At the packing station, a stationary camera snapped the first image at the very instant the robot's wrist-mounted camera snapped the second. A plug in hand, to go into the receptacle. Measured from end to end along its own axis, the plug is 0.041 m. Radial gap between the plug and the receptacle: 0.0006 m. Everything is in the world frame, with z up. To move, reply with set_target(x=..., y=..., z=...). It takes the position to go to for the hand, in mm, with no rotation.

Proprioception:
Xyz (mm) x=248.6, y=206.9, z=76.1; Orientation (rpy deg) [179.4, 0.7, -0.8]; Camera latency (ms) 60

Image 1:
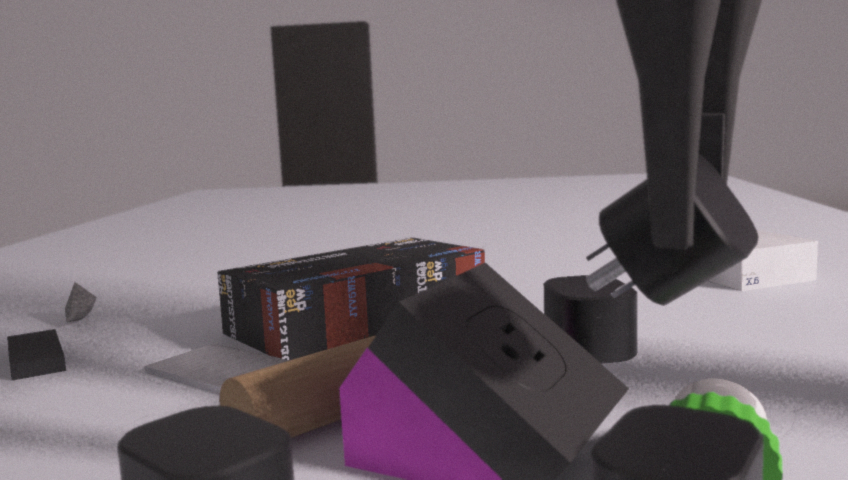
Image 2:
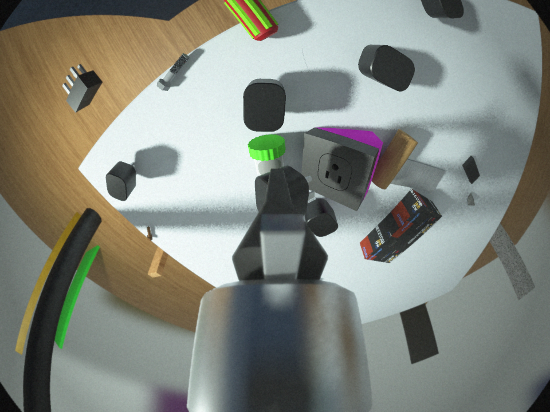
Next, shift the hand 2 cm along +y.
set_target(x=248.6, y=226.9, z=76.1)
